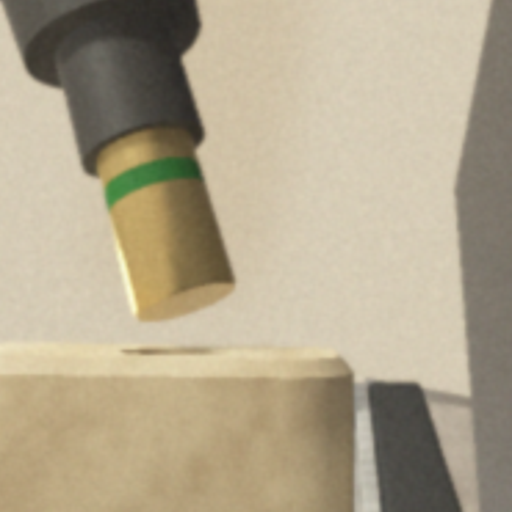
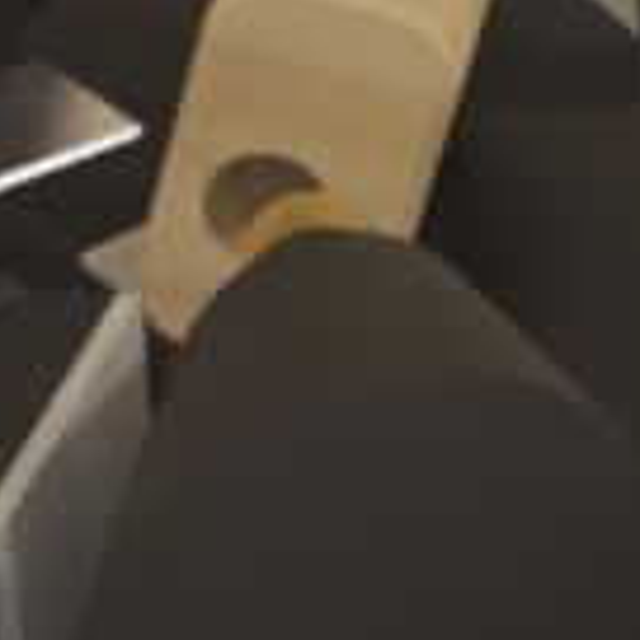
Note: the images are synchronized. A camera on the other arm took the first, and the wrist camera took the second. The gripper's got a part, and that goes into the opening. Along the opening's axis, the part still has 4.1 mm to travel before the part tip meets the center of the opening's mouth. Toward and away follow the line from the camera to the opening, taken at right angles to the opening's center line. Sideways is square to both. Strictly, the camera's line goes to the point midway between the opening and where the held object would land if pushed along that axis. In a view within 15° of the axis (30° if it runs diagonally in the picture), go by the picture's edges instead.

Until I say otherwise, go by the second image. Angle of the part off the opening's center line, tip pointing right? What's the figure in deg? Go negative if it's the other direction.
-9.1
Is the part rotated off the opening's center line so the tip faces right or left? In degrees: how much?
left, 9.1°
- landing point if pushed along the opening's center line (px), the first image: (184, 348)
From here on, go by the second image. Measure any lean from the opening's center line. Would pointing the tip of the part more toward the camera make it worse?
No
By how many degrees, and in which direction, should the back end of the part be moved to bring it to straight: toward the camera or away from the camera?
21.7°, away from the camera
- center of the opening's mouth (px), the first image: (178, 351)
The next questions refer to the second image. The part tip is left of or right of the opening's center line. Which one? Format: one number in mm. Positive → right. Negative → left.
4.3
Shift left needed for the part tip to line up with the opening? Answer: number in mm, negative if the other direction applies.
4.3
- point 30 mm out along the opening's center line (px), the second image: (135, 473)
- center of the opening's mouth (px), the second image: (266, 209)
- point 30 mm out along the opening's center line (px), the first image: (196, 28)
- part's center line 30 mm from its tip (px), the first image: (113, 39)
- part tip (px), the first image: (187, 303)
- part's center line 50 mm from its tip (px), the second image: (370, 555)
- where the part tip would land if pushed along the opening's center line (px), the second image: (317, 224)
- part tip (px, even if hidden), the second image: (305, 253)
